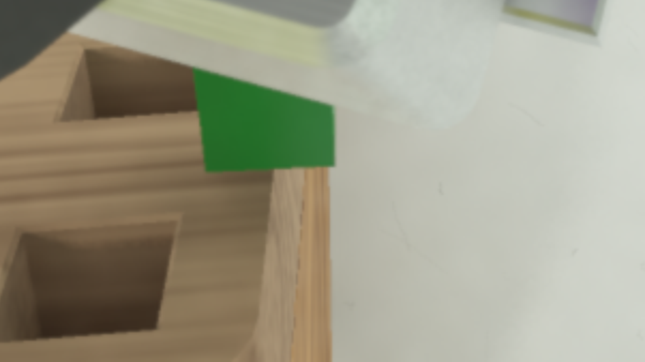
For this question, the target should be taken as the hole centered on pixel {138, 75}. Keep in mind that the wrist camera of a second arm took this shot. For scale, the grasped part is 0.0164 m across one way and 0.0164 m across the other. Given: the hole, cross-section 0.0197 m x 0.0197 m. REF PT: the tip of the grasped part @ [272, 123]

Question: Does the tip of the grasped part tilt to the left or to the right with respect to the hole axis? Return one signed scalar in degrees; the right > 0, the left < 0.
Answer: -1
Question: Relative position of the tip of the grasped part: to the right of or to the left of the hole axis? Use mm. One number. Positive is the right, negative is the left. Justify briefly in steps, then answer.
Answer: Tip at [272, 123], hole at [138, 75]
Gap along the axis ≈ 5.7 mm
Pushed straight in, it lands at [277, 159]
Its miss has a component of 125.7 px to the right
Scale that way ≈ 7.28 px/mm
Offset = 125.7 / 7.28 = 17.3 mm
So: +17.3
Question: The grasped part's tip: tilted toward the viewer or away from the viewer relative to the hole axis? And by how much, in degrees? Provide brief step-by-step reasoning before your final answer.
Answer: If it were straight, the grasped part would be seen about 56° from end-on
It's seen about 43° from end-on
Its rear end leans 56 - 43 = 13° toward the viewer, so its tip points away from the viewer
So: Away, 13°
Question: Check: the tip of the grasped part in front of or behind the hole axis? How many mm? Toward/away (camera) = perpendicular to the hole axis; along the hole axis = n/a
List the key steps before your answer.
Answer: Tip at [272, 123], hole at [138, 75]
Gap along the axis ≈ 5.7 mm
Pushed straight in, it lands at [277, 159]
Its miss has a component of 107.6 px toward the viewer
Scale that way ≈ 3.98 px/mm
Offset = 107.6 / 3.98 = 27.0 mm
So: In front, 27.0 mm
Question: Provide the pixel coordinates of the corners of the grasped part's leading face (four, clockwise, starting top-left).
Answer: [216, 82], [331, 77], [331, 166], [209, 172]
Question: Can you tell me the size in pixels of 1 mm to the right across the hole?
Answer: 7.0
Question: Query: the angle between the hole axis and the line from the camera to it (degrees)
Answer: 59°
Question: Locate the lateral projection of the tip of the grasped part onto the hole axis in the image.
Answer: [132, 42]
